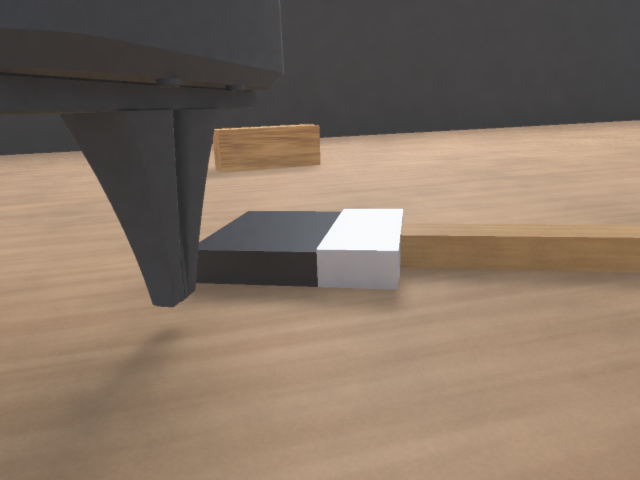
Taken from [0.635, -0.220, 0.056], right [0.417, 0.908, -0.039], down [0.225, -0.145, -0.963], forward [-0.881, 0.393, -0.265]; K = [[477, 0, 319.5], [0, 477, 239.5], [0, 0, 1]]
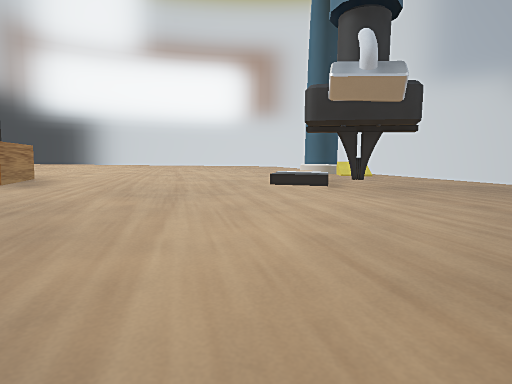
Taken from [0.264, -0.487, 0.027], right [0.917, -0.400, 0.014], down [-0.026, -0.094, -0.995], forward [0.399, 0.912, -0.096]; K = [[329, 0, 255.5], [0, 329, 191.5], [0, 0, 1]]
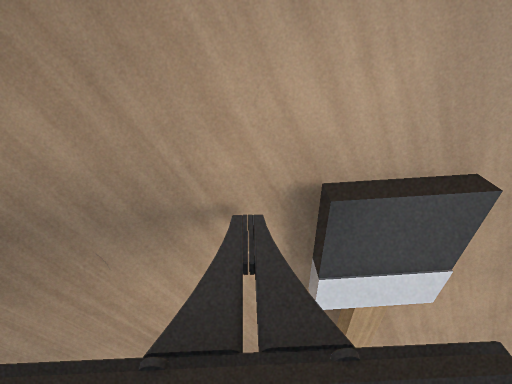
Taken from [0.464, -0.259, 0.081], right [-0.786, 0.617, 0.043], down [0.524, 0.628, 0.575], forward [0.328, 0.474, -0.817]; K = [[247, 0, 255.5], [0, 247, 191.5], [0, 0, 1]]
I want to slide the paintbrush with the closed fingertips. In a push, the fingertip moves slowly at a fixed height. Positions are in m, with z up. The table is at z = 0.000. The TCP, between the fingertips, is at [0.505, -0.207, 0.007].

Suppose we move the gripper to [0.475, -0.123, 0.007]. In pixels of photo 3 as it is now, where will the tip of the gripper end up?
[393, 284]

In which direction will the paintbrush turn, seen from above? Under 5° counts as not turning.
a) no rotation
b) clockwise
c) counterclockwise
b

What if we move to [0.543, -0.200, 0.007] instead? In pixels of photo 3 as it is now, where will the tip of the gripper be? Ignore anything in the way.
[193, 268]

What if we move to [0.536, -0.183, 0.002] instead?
[230, 270]

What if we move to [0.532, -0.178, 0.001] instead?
[243, 271]

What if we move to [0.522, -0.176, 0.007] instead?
[260, 274]

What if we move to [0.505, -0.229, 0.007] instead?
[208, 184]
